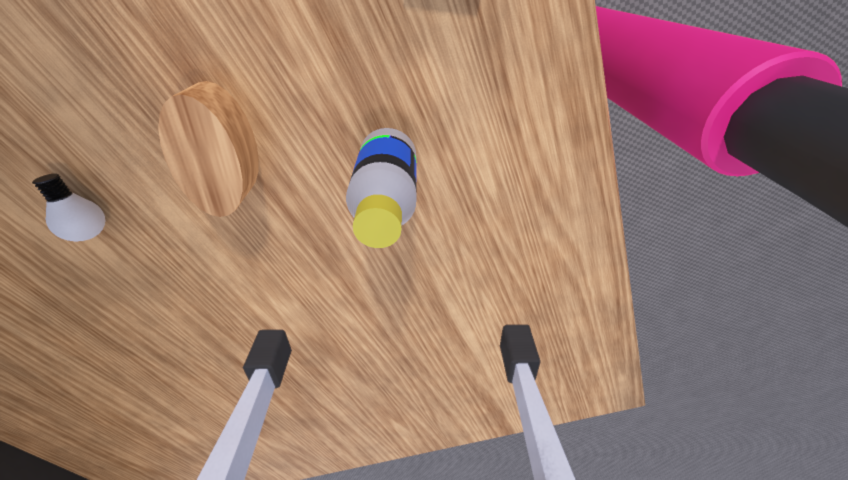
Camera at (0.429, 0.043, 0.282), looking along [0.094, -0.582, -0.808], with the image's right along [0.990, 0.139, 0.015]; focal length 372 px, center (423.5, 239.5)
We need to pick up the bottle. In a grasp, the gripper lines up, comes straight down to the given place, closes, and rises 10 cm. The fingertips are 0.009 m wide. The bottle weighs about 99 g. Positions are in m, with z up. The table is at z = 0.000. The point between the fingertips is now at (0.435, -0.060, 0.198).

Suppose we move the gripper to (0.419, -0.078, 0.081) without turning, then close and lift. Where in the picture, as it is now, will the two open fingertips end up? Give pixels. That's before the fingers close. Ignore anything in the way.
(317, 204) and (434, 202)

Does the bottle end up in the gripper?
Yes.
